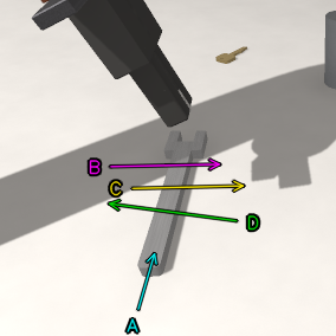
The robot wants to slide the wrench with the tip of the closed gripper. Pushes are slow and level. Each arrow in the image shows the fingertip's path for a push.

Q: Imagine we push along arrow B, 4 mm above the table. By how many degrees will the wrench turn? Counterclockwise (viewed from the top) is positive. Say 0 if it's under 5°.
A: -28
